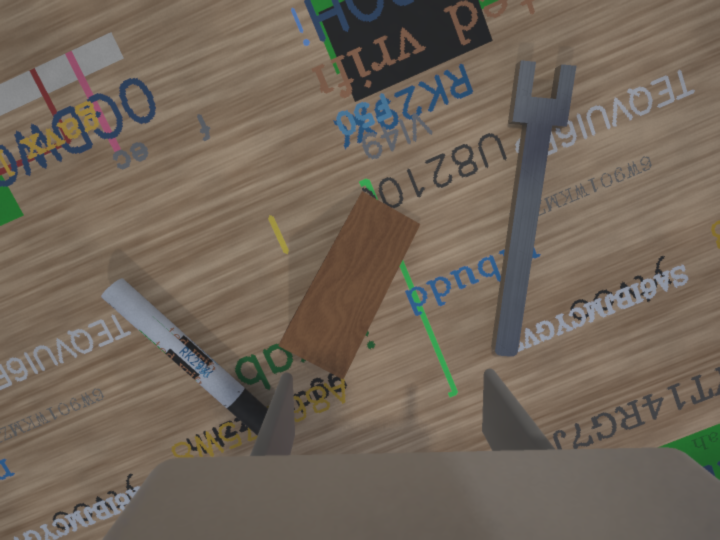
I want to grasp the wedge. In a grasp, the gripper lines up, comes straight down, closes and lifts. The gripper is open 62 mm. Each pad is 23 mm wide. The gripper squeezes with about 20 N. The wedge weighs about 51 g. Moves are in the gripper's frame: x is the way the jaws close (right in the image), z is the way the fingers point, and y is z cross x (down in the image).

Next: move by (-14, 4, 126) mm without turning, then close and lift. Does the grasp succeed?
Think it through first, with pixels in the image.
Open fingertips: (297, 316) and (401, 314)
Their height above the table: 14 mm
Way in: a finger hits the wedge at (287, 347).
Answer: No.

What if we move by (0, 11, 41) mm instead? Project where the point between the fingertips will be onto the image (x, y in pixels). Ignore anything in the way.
(381, 384)

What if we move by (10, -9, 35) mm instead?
(405, 342)

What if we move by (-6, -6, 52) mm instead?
(365, 337)

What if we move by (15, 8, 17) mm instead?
(425, 401)

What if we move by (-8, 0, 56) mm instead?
(362, 347)

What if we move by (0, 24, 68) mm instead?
(378, 387)

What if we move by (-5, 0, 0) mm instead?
(374, 403)

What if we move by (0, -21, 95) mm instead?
(375, 283)
